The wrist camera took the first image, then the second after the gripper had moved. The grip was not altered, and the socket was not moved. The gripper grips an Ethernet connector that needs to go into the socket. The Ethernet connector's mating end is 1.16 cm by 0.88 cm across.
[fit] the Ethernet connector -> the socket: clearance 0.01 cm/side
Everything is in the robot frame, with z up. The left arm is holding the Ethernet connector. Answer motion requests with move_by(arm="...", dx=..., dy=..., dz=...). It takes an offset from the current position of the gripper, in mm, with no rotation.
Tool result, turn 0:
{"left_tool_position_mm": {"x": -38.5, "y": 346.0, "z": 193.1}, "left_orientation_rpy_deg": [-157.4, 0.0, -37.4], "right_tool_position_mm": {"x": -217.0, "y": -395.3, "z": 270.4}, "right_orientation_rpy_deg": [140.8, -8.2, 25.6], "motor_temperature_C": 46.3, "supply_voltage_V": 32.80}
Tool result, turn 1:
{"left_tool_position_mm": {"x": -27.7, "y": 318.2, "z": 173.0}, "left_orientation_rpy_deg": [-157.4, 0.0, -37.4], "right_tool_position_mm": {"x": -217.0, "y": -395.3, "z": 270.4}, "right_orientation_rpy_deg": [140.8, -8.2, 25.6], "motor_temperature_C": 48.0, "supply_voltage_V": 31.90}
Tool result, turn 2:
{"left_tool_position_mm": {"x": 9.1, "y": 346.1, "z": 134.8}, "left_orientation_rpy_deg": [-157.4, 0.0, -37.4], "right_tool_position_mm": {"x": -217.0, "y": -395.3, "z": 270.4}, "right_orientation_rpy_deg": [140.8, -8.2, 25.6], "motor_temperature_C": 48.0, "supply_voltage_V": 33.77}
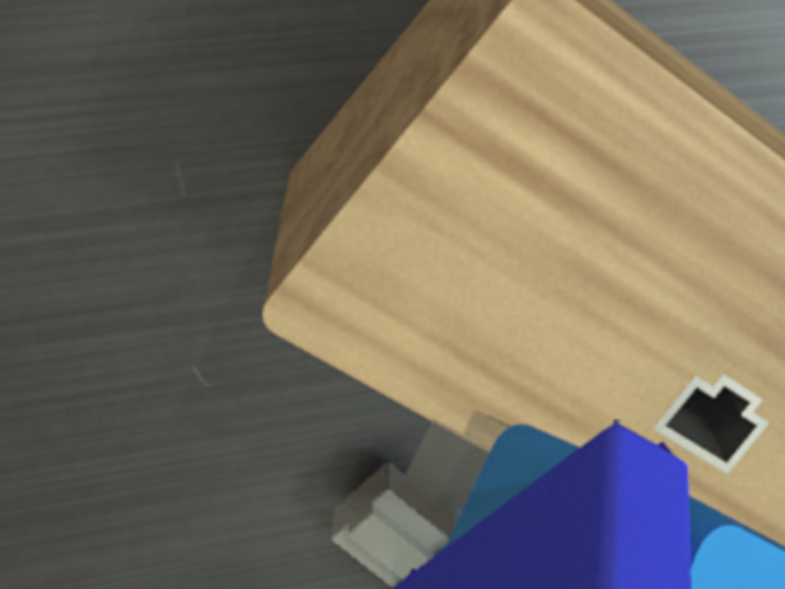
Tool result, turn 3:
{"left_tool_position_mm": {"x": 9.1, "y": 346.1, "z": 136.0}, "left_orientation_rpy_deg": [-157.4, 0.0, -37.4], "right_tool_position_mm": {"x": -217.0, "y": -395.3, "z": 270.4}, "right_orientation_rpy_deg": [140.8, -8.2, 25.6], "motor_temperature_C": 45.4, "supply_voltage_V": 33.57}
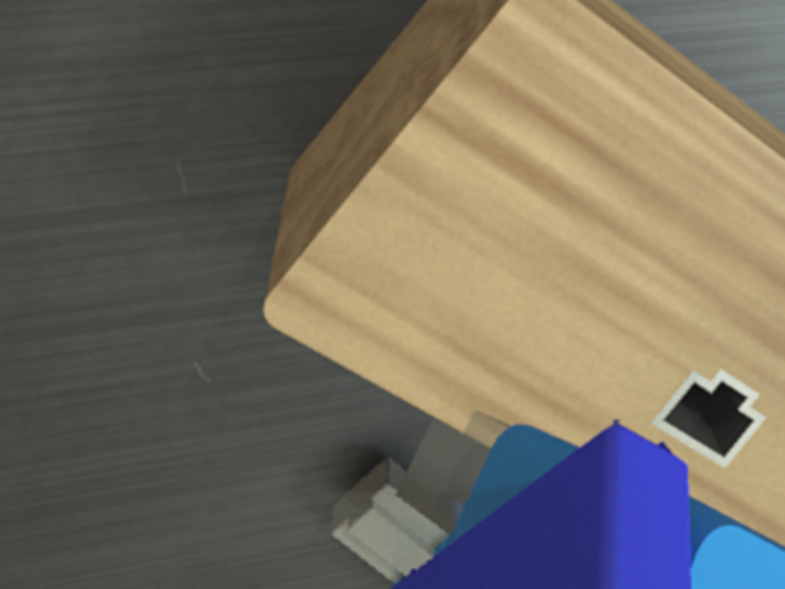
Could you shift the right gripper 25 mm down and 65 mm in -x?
move_by(arm="right", dx=-65.0, dy=0.0, dz=-25.0)
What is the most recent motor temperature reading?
45.4 C
